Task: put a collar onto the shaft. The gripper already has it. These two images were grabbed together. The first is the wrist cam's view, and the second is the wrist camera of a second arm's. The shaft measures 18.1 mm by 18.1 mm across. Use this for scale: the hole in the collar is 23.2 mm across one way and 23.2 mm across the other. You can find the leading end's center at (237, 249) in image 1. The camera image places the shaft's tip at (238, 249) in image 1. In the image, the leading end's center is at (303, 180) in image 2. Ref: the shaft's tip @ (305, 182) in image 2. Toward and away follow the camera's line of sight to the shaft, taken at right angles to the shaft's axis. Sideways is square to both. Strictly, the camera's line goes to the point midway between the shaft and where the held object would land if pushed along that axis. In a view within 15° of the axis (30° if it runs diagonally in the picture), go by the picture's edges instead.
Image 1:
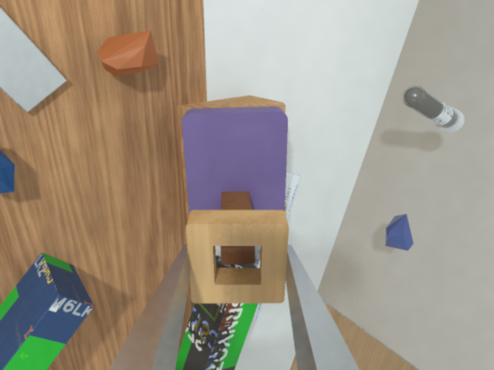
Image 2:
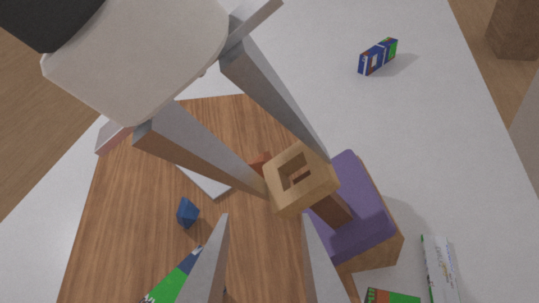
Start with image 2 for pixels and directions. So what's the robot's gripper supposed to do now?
Tilt the collar's rear end 3° toward the top of the picture, pivoting on its leading end. Then slide it straight on.
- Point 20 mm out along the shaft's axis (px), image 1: (239, 273)
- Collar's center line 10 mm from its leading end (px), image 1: (237, 261)
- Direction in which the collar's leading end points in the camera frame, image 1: [0.00, -0.42, 0.91]
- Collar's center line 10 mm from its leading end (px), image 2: (296, 173)
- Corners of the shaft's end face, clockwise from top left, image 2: (292, 180), (312, 167), (319, 184), (298, 197)
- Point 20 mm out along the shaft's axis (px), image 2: (290, 167)
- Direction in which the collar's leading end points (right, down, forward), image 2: [0.60, 0.52, 0.61]
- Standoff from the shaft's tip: 1.7 mm
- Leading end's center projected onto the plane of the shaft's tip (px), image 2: (305, 181)
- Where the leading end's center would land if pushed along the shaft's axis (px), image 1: (237, 247)
